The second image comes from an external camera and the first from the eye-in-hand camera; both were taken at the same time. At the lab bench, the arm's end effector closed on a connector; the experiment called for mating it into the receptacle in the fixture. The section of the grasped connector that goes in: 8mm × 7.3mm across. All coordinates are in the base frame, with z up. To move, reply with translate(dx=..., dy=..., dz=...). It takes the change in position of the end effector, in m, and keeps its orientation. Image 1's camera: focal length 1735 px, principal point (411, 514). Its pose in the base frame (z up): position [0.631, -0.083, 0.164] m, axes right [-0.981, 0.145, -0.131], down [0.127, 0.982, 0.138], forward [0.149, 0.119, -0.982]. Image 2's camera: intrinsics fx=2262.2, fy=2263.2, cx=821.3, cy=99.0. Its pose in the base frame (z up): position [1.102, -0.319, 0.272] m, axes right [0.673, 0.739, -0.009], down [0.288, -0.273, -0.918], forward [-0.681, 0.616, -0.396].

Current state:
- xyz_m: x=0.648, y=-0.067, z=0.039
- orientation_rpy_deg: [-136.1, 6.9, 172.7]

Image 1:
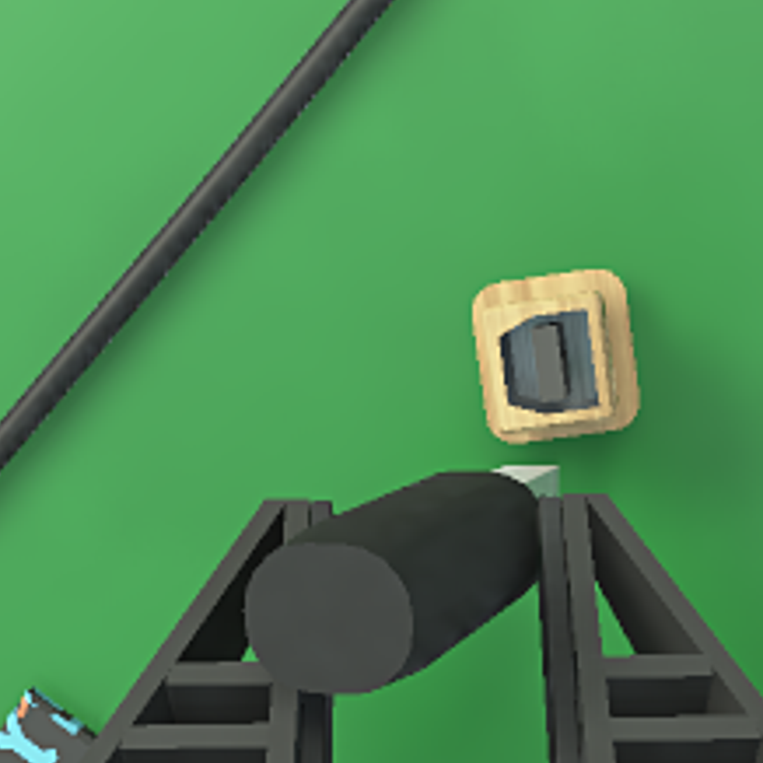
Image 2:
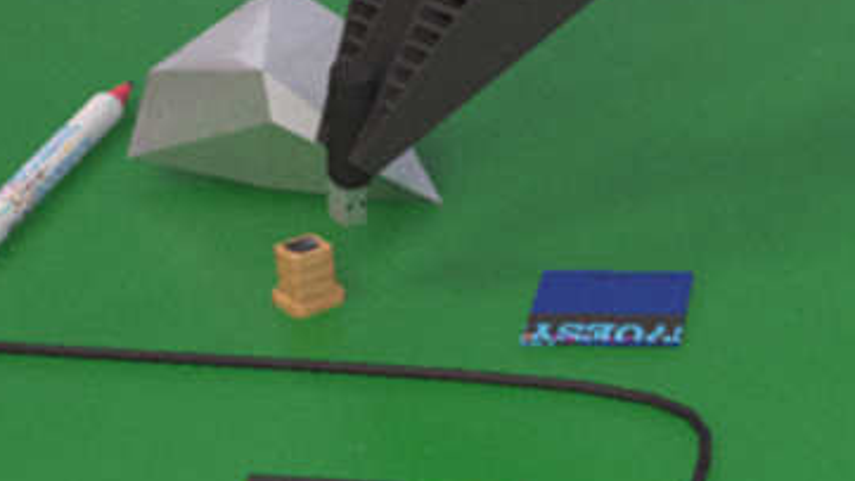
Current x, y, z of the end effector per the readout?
x=0.648, y=-0.067, z=0.039
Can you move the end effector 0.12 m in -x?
translate(dx=-0.120, dy=0.000, dz=0.000)
